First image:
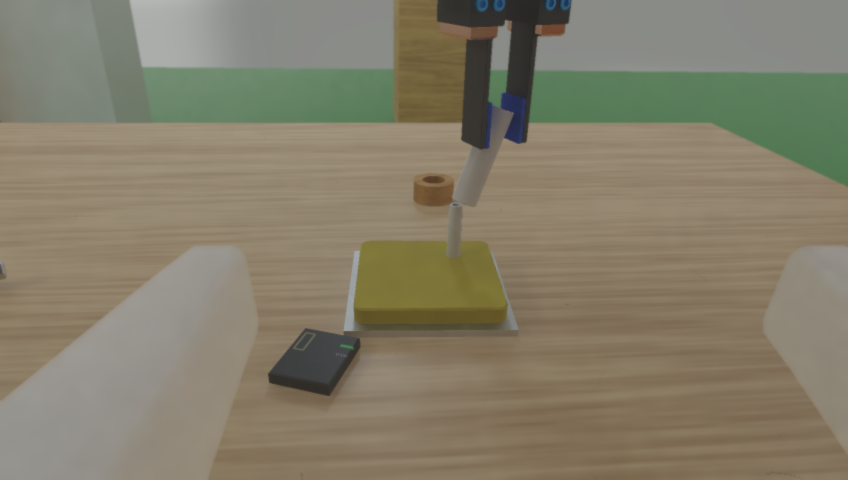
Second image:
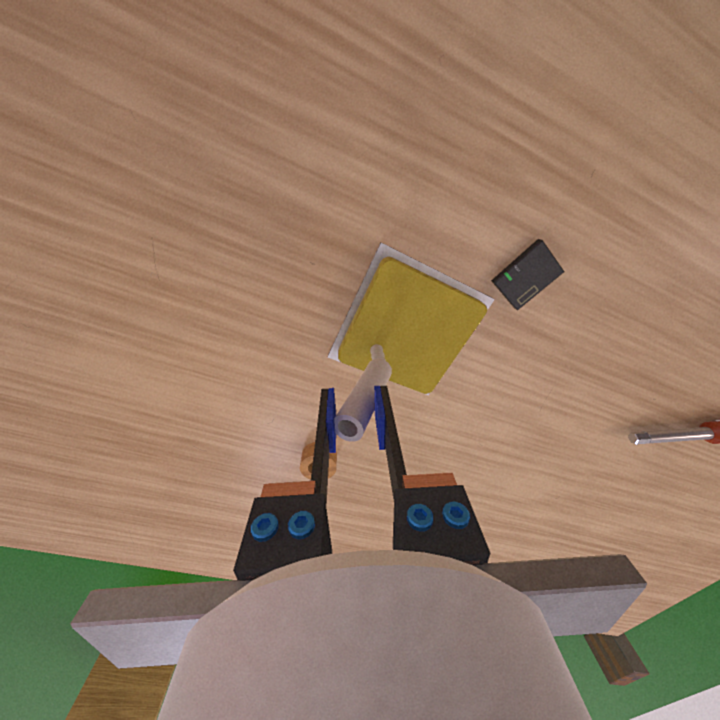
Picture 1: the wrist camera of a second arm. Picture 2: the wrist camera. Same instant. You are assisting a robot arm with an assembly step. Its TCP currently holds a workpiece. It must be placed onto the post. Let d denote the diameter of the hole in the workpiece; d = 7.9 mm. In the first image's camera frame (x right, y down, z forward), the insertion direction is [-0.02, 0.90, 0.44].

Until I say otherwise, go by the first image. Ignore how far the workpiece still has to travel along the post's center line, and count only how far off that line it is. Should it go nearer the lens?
No

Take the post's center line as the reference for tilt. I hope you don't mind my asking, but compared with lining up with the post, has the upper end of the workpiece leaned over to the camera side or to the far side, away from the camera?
Far side

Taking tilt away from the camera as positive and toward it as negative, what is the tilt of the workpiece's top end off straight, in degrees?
+10°

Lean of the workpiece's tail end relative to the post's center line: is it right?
yes

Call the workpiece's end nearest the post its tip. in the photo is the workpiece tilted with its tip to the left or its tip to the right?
left

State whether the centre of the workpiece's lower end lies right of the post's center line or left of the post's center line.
right
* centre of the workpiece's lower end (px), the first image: (463, 201)
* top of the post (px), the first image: (456, 204)
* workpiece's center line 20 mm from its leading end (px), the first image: (479, 162)
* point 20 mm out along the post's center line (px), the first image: (458, 165)
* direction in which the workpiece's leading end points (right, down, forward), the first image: [-0.35, 0.90, 0.27]
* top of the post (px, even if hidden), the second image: (381, 374)
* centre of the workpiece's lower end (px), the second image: (379, 369)
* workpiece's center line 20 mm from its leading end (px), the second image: (368, 390)
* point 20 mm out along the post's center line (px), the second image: (386, 397)
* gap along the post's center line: 3.0 mm
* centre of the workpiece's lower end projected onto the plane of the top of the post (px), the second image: (379, 366)
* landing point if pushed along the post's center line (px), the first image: (463, 207)
